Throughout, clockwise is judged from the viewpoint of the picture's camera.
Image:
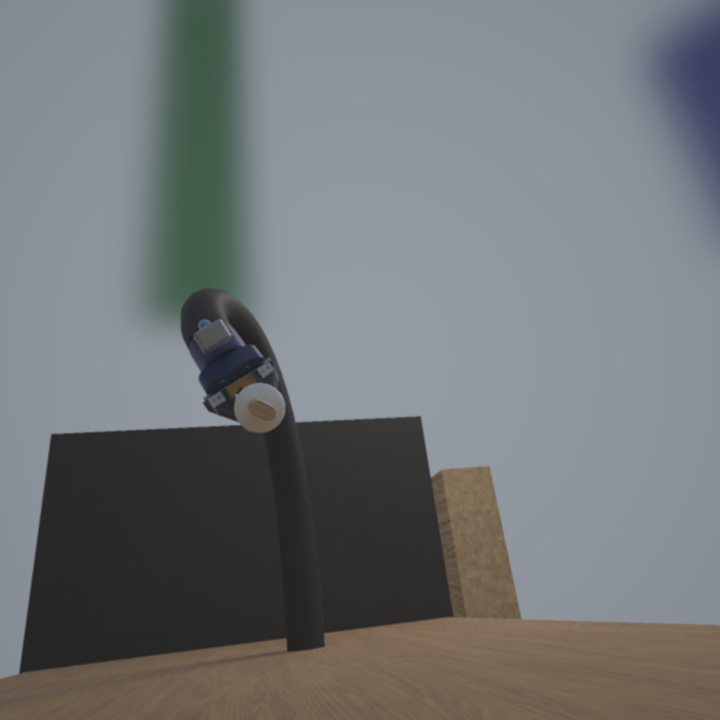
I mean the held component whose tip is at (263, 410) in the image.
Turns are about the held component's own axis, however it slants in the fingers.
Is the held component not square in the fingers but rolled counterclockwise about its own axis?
Yes

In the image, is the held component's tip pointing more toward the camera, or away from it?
Toward

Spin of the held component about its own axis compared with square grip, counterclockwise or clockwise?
Counterclockwise
